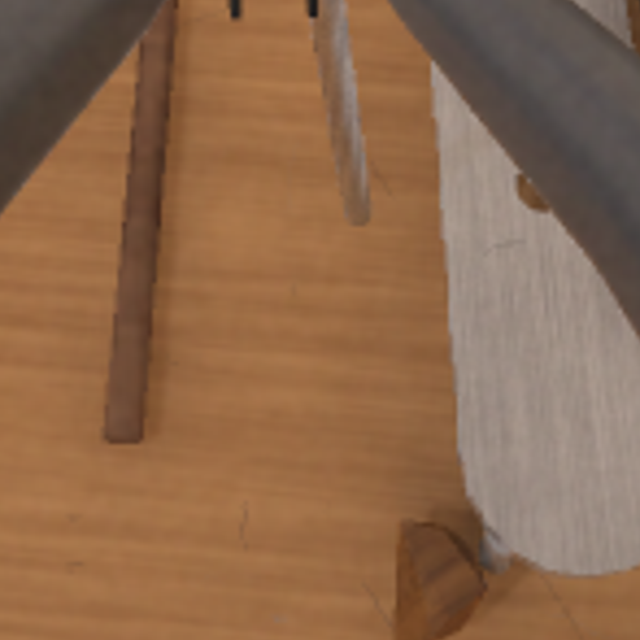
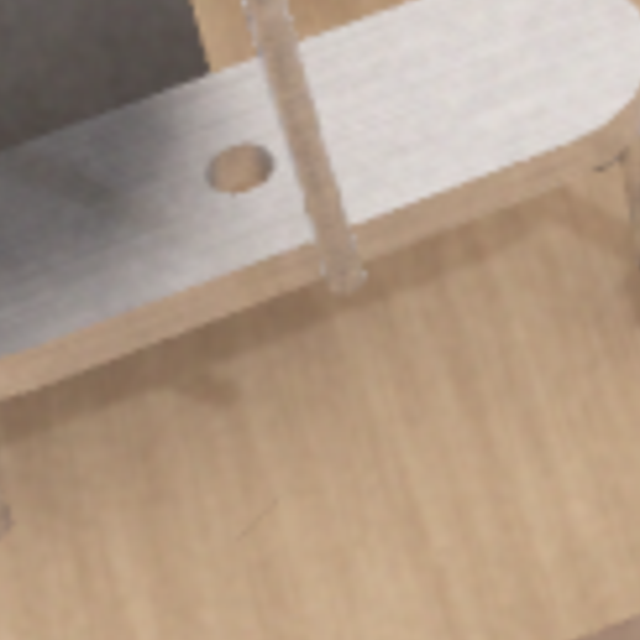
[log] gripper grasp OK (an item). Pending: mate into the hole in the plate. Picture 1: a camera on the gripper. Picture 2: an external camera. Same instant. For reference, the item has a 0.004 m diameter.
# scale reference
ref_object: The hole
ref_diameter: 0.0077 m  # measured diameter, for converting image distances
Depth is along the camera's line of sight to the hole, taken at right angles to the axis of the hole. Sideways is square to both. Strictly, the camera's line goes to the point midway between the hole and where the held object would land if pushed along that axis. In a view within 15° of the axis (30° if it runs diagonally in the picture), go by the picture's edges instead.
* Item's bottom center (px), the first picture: x=358, y=212
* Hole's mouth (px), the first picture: x=542, y=184
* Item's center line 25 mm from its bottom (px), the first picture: x=348, y=149
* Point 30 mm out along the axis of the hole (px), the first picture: x=561, y=113
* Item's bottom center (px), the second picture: x=345, y=279
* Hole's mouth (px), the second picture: x=240, y=168
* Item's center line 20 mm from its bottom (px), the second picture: x=309, y=156
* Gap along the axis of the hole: 0.005 m
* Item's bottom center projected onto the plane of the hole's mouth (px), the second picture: x=353, y=310
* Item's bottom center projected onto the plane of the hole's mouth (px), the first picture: x=358, y=222

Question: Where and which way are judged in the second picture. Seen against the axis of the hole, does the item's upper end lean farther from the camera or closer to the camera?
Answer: Closer

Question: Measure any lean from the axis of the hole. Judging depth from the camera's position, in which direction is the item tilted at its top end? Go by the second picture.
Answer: Toward the camera's position

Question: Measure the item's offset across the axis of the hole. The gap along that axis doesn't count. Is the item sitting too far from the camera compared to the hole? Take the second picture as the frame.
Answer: No

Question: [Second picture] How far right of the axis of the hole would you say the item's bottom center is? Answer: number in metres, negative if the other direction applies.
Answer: 0.008

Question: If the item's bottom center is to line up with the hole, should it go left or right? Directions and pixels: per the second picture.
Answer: Left
